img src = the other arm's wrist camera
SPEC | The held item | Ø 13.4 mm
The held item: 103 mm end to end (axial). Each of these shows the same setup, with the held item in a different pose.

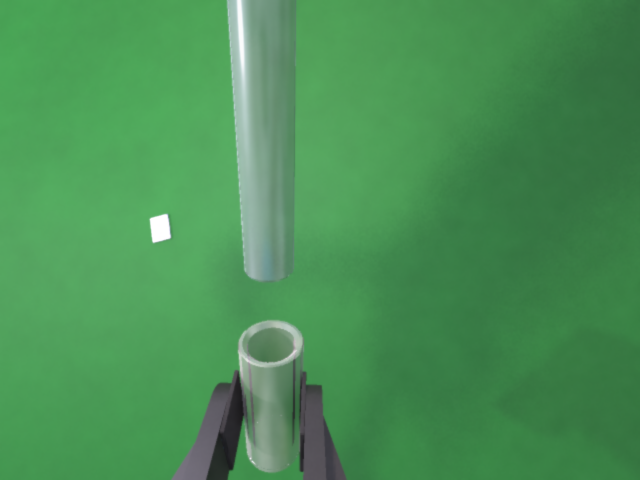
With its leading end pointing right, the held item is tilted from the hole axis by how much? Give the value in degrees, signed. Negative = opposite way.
0.0

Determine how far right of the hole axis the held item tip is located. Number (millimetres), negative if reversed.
0.0

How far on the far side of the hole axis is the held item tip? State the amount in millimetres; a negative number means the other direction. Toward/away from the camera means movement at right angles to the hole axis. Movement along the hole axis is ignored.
0.0
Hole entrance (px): (271, 340)
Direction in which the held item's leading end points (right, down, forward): [-0.03, 0.91, 0.41]
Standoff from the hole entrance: 24.9 mm

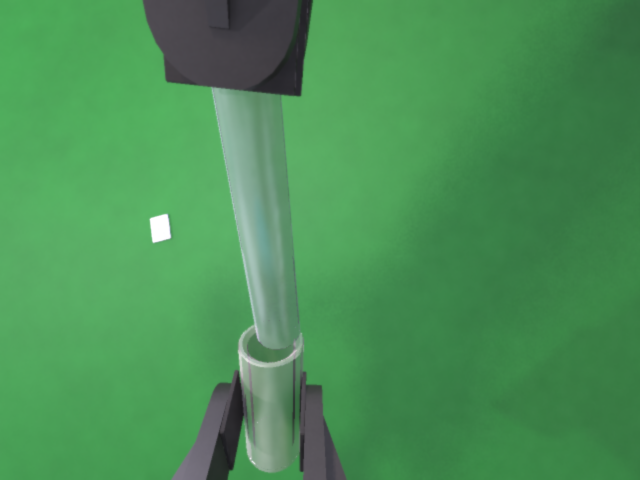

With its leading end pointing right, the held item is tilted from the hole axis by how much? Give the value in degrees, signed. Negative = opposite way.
4.8

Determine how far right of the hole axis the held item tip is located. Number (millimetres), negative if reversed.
2.3

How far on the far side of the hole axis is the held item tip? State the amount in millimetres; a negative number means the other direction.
1.0
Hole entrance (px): (271, 340)
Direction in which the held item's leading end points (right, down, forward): [0.04, 0.86, 0.50]
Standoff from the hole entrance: 1.7 mm

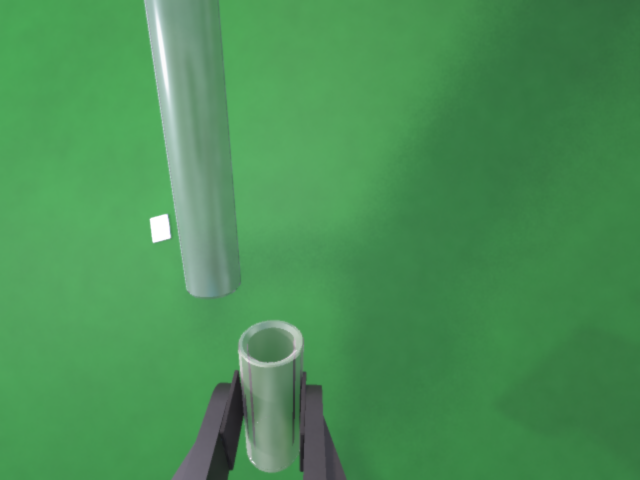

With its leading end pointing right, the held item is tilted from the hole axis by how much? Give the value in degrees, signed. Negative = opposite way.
0.5

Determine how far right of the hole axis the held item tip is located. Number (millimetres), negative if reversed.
-14.5

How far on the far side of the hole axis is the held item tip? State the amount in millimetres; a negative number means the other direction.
-3.5
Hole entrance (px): (271, 340)
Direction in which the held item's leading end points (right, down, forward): [-0.01, 0.94, 0.33]
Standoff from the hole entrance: 23.6 mm

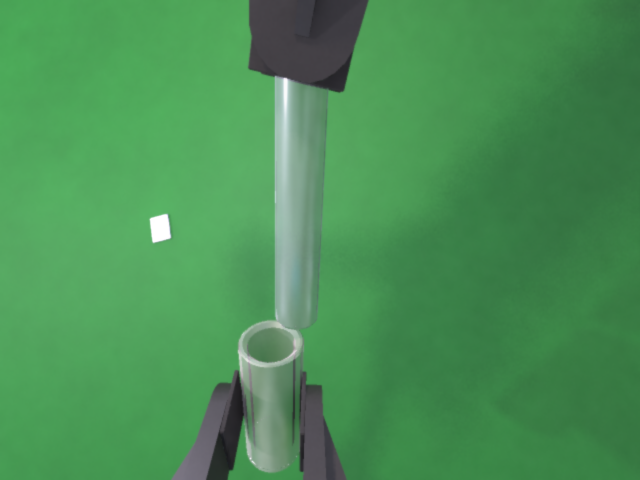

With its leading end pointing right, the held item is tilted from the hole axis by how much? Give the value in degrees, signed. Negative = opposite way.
-0.6

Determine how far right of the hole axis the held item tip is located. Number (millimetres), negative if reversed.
7.9

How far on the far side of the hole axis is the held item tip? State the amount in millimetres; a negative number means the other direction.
5.6
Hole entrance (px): (271, 340)
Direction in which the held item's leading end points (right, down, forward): [-0.04, 0.94, 0.34]
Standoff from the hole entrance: 3.8 mm

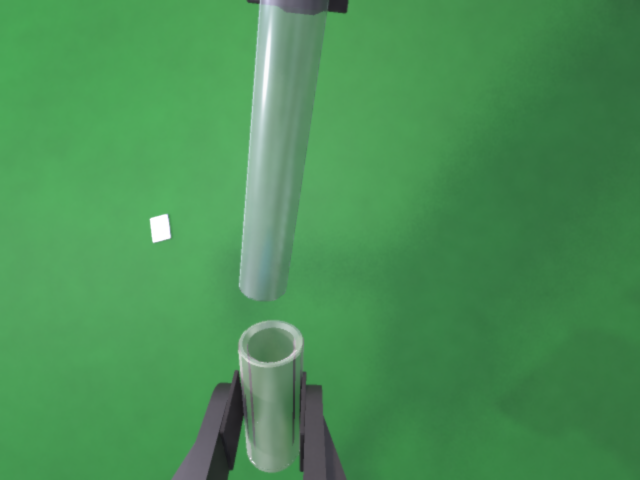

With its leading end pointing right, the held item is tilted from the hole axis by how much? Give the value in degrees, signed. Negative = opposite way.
-7.0

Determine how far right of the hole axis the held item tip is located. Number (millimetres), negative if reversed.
-2.1

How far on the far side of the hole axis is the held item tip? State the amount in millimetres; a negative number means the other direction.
1.0
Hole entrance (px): (271, 340)
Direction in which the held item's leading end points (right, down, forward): [-0.16, 0.90, 0.40]
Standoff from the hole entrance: 18.5 mm

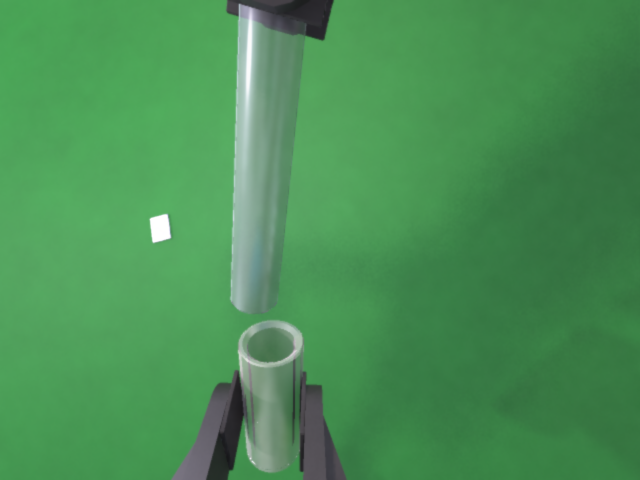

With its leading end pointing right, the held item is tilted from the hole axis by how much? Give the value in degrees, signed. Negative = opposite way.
-5.5

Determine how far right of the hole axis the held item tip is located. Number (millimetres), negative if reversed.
-4.6

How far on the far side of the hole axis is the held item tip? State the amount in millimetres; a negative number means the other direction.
1.1
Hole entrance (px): (271, 340)
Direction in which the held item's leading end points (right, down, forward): [-0.13, 0.90, 0.41]
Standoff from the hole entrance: 14.5 mm

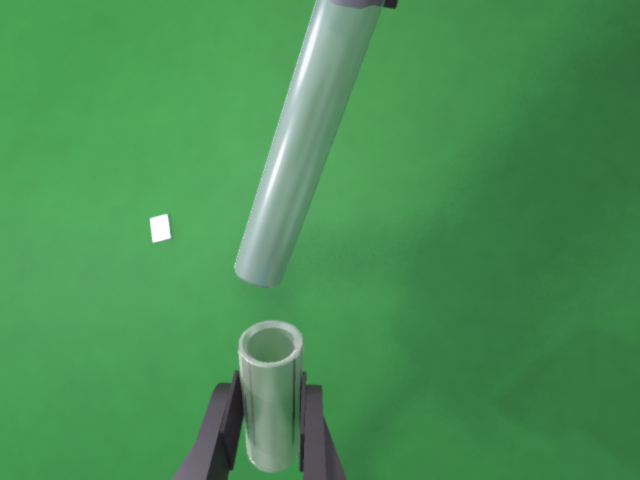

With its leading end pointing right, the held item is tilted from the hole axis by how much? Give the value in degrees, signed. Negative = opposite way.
-18.7

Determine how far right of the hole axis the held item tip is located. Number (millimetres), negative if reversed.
-3.2

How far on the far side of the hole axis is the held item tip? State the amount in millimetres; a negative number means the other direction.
-1.5
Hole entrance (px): (271, 340)
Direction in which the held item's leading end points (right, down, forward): [-0.34, 0.89, 0.29]
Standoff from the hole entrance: 24.5 mm

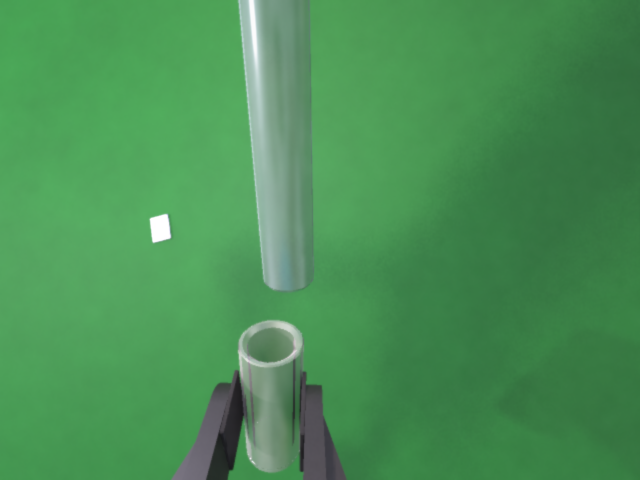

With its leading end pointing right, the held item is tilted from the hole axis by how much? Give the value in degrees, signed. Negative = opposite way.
2.6

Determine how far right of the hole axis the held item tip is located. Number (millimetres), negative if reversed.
5.2

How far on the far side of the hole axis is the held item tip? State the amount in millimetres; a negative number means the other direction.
-3.7
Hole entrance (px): (271, 340)
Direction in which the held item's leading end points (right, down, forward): [0.01, 0.92, 0.40]
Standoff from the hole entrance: 24.1 mm
